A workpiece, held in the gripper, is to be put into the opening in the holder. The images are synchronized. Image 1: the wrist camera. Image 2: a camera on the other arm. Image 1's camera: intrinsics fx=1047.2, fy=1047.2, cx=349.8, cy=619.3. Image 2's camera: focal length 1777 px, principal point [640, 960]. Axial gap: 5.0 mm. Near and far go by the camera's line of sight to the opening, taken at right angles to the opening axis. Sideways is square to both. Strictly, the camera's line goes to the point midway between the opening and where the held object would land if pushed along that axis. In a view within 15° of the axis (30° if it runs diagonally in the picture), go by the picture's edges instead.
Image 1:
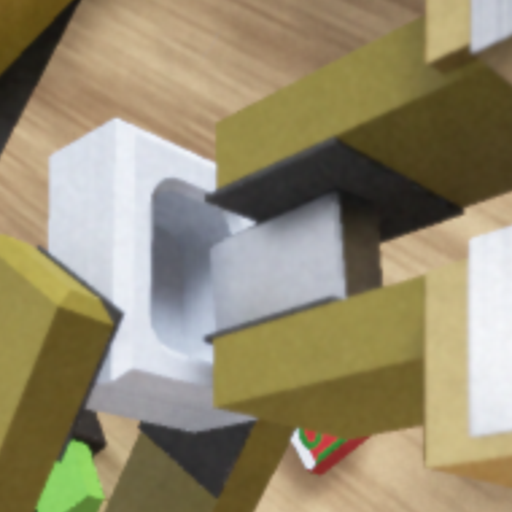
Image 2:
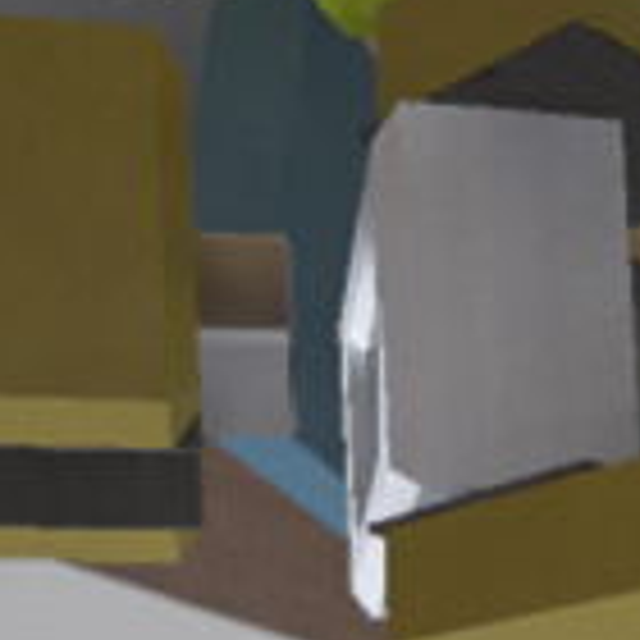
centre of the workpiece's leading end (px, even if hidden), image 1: [234, 309]
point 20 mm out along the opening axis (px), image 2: [68, 385]
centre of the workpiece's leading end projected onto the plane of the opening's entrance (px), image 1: [208, 317]
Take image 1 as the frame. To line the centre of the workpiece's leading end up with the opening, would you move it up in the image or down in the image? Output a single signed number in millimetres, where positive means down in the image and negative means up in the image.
-5.2
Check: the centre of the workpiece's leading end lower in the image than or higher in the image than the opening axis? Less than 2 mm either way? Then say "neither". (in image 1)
lower
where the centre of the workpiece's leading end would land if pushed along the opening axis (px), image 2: [367, 344]
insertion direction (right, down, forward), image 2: [0.97, -0.04, 0.24]
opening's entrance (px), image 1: [199, 275]
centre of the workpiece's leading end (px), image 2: [293, 341]
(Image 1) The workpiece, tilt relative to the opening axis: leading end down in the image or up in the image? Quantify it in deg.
down, 2°
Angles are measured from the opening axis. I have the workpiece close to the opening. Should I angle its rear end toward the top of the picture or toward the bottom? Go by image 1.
Bottom
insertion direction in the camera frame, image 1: [-0.74, 0.02, 0.67]
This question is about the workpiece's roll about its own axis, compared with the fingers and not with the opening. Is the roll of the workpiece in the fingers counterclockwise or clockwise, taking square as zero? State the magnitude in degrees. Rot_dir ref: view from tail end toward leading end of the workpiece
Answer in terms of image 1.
counterclockwise, 4°
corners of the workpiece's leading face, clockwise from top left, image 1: [210, 248], [250, 259], [258, 367], [218, 360]
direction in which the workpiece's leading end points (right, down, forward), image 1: [-0.74, 0.06, 0.67]
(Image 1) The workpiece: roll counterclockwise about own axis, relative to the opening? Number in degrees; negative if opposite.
4
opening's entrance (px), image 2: [362, 395]
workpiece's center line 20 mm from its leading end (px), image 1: [353, 261]
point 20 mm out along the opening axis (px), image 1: [312, 233]
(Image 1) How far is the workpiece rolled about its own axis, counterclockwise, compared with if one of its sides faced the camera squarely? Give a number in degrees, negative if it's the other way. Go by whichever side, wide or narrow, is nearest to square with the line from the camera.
-25
